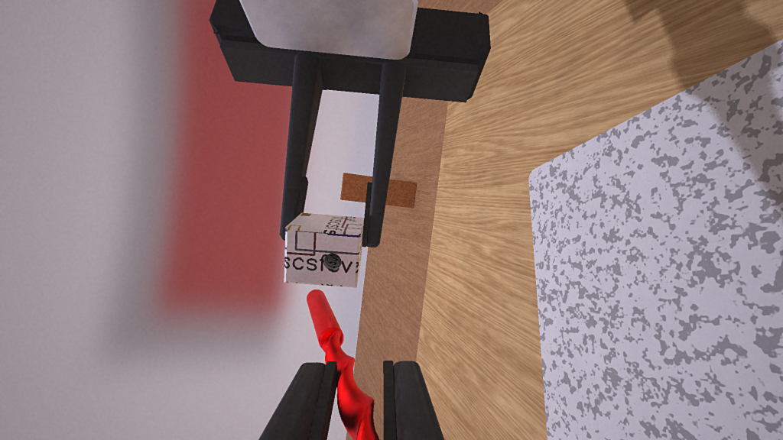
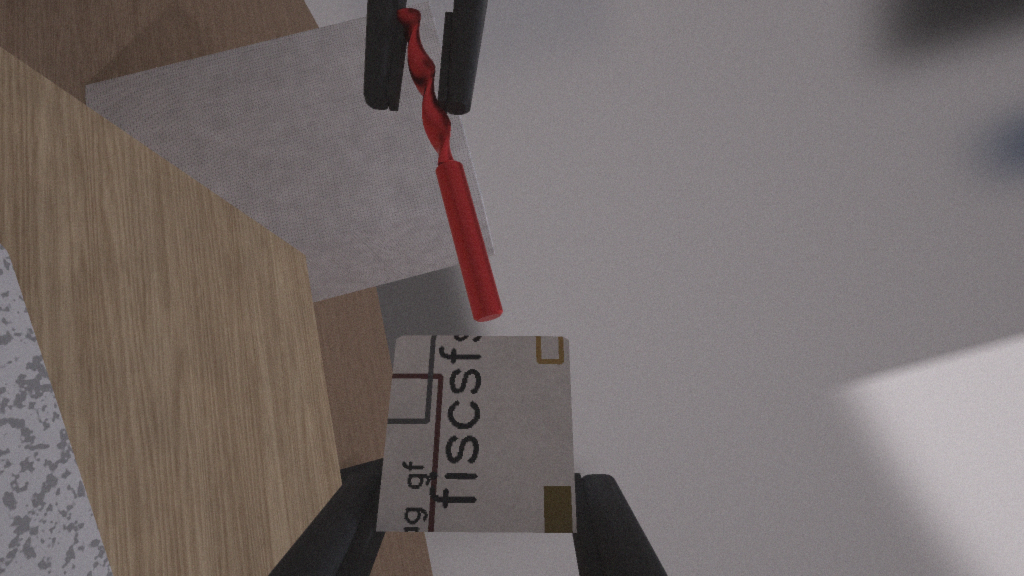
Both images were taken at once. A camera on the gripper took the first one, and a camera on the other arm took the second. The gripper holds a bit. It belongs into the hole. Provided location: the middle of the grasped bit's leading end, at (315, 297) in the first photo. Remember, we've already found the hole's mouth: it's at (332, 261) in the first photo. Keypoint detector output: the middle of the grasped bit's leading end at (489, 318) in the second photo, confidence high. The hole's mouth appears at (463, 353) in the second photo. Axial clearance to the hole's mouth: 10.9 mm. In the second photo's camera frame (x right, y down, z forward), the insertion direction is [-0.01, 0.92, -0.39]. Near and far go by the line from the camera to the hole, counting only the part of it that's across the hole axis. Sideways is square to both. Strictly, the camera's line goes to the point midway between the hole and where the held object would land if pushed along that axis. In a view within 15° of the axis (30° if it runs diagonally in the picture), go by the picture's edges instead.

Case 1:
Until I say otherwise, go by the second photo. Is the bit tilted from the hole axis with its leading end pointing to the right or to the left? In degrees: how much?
16° right
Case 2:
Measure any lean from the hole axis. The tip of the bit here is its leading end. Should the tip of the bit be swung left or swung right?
It should be swung left.
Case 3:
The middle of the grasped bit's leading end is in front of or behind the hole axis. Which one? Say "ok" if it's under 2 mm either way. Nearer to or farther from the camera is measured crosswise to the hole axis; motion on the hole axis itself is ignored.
Behind
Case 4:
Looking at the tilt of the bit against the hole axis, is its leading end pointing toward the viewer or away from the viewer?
Away
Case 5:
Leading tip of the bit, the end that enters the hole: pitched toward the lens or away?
Away
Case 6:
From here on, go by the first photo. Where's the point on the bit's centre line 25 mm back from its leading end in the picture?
(325, 322)
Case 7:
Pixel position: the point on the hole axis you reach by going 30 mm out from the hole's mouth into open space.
(319, 293)
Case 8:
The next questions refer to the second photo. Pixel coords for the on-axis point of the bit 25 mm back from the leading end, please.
(461, 215)
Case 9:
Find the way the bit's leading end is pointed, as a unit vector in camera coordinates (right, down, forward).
[0.27, 0.93, -0.25]
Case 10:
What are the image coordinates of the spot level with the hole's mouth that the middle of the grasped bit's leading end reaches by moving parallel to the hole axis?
(487, 367)
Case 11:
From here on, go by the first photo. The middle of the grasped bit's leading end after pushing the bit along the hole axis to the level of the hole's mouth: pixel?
(320, 286)
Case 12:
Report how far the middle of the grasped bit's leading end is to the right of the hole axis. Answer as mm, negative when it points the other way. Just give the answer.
-0.5
